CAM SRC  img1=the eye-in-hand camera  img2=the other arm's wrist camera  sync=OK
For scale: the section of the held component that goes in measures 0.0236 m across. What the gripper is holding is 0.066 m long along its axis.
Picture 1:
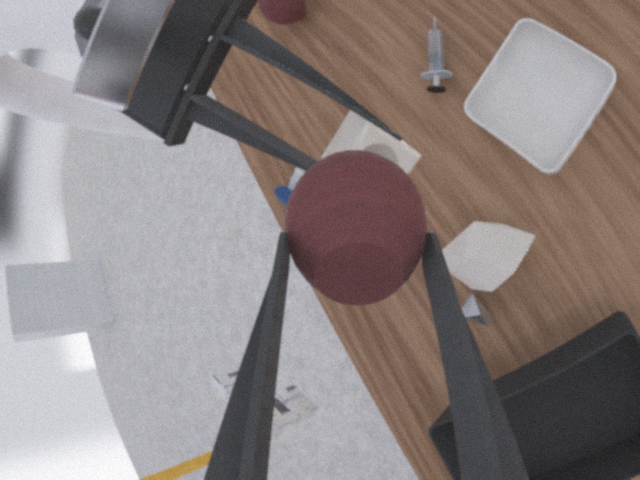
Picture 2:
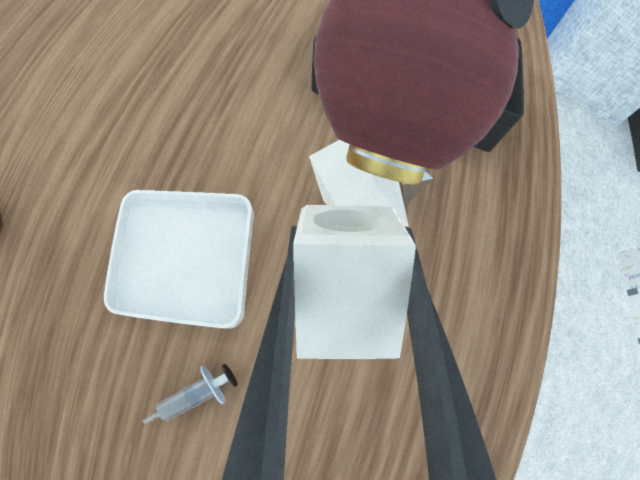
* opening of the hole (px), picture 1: (377, 164)
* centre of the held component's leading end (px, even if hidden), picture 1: (351, 178)
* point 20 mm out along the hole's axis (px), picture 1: (387, 177)
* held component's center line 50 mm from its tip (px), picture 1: (357, 246)
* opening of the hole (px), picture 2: (347, 219)
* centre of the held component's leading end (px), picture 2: (383, 171)
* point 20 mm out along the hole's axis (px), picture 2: (349, 163)
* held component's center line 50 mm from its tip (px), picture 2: (427, 12)
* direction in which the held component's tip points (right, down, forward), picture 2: [-0.24, 0.90, 0.37]
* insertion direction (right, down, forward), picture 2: [-0.01, 0.93, 0.37]
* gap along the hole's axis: 20.7 mm
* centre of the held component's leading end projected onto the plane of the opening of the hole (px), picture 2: (379, 236)
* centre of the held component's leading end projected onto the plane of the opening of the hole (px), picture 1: (344, 165)
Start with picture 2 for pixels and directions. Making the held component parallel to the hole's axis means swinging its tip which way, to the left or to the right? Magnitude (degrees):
right, 13°
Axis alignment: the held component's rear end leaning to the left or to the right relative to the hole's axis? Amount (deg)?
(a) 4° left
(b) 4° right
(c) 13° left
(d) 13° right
d
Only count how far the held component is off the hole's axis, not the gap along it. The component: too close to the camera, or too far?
Too close
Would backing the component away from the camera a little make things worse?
No
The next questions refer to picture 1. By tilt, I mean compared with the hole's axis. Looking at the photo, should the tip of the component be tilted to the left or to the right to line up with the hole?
To the left.
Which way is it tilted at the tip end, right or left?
right
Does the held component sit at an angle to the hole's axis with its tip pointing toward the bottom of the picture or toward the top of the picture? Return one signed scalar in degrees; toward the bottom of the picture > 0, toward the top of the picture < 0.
-11
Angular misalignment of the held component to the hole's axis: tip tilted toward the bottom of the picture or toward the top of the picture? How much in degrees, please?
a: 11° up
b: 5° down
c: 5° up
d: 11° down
a
